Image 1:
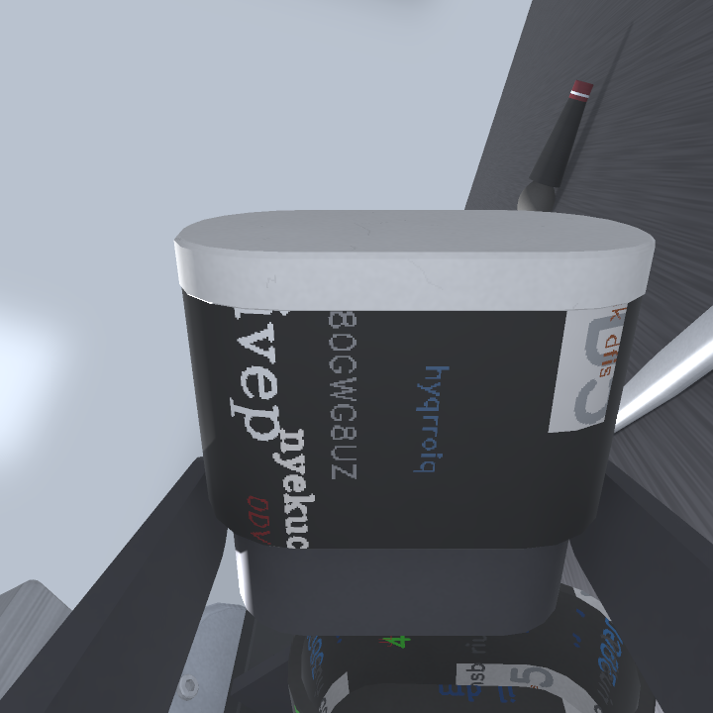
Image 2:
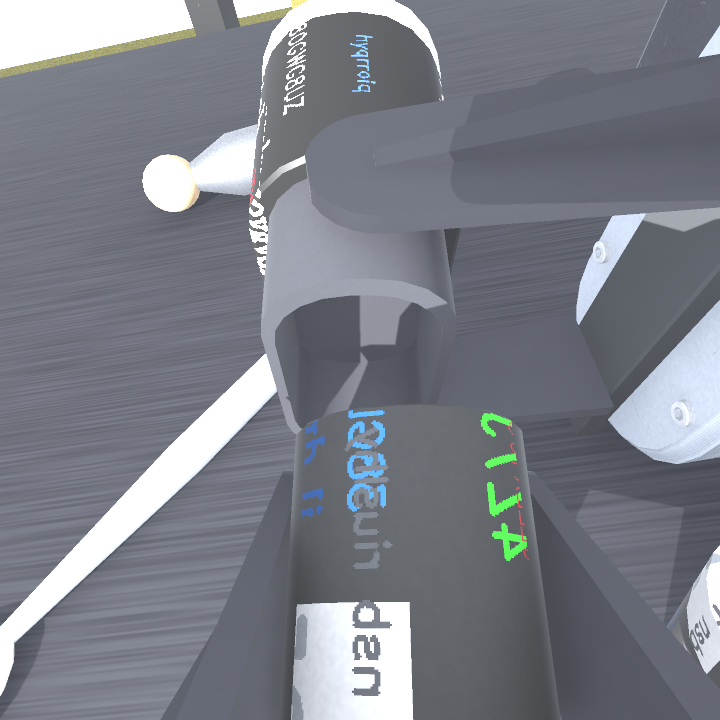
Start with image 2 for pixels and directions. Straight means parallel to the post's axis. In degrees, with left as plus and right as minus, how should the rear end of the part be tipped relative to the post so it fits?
-2°
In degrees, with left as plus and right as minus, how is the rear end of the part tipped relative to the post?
+2°
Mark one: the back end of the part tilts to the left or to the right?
left
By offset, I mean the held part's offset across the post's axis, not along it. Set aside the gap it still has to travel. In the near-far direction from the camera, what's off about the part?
It's too far from the camera.
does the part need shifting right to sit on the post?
no
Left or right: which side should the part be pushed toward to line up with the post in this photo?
left
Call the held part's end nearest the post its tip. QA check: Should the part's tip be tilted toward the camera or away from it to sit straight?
The tip should be tilted 4° away from the camera.
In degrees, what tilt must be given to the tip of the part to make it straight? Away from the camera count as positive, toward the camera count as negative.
+4°
